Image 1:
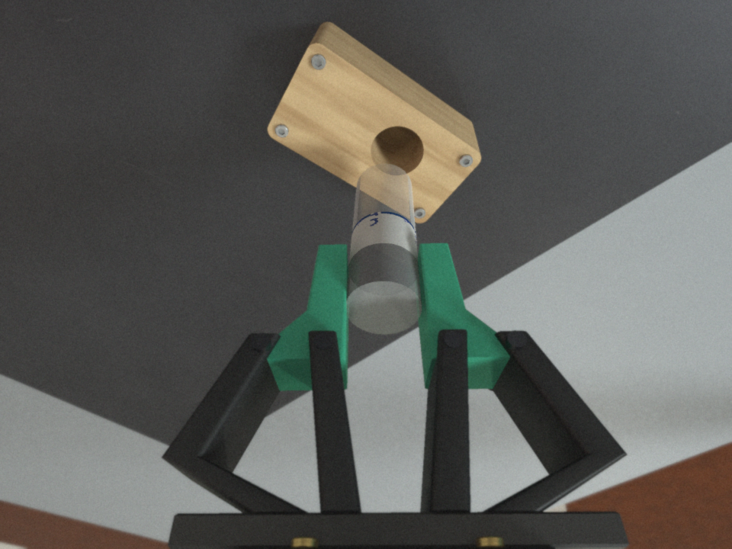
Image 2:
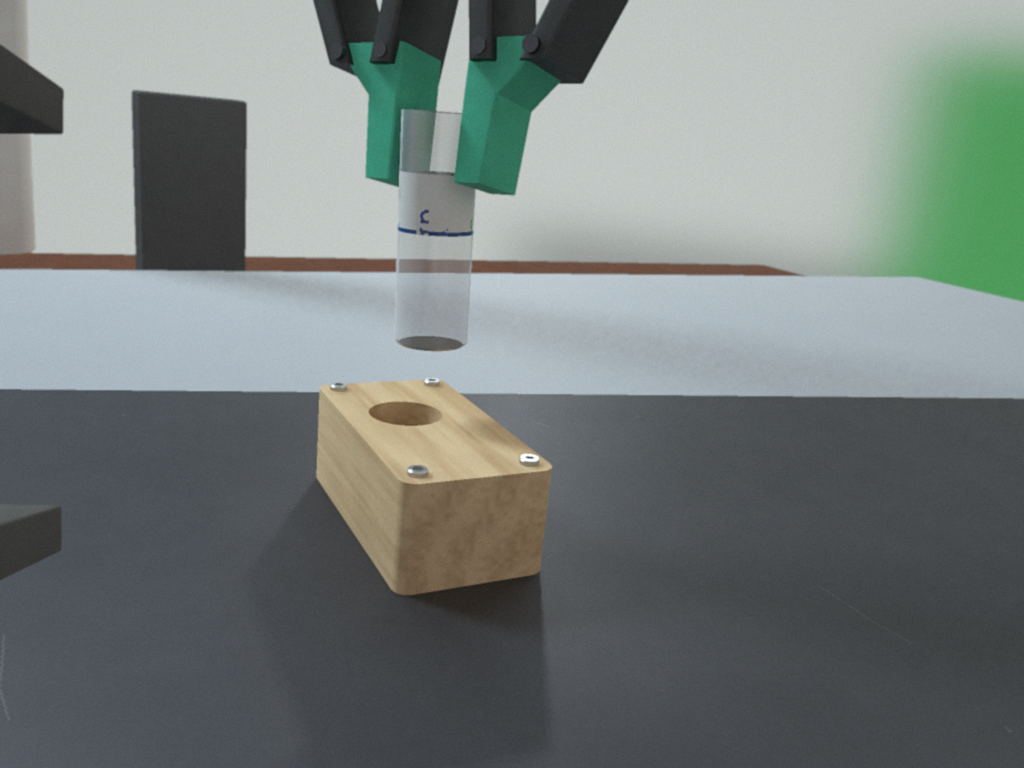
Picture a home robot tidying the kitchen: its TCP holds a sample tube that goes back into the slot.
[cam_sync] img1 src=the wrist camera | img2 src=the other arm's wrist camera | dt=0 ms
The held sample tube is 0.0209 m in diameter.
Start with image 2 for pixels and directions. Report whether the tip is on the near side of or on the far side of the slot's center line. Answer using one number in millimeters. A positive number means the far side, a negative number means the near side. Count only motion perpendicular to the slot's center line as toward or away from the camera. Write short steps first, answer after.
Image 2: tip at (430, 343), slot at (405, 413)
Image 1: tip at (384, 187), slot at (397, 151)
Let g be the gap along the axis, d the offset away from image 2's camera, and s the offset to the right in image 2
s ≈ 5.8 mm
In image 2 it looks 20.5 mm out along the axis: 0.94 g + 0.33 d = 20.5
In image 1 it looks 13.0 mm out along the axis: 0.45 g + 0.74 d + 0.51 s = 13.0
Solving: g = 21.7 mm, d = 0.4 mm
So: 0.4
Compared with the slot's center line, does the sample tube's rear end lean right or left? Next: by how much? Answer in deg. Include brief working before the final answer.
Tip at (430, 343)
50 mm back along its center line: (438, 164)
If it were straight, that would be at (443, 165)
The difference has a component of 5.2 px left
At about 3.7 px/mm, that's 5.2 / 3.7 = 1.4 mm
Its rear end leans asin(1.4 / 50) = 2° that way, so its tip points right
So: Left, 2°
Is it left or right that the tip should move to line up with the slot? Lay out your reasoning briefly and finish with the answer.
Tip at (430, 343), slot at (405, 413)
Gap along the axis ≈ 21.5 mm
Pushed straight in, it lands at (425, 413)
Its miss has a component of 19.9 px right
Scale that way ≈ 3.42 px/mm
Offset = 19.9 / 3.42 = 5.8 mm
So: Left
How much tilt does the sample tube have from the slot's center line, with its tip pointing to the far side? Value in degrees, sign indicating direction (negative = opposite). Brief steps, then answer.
If it were straight, the sample tube would be seen about 76° from end-on
It's seen about 77° from end-on
Its rear end leans 77 - 76 = 1° to the far side, so its tip points to the near side
So: -1
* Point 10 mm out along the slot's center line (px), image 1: (396, 163)
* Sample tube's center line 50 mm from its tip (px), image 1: (383, 275)
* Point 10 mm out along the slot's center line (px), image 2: (407, 380)
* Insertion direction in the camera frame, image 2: [-0.10, 0.95, 0.29]
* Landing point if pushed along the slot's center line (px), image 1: (386, 160)
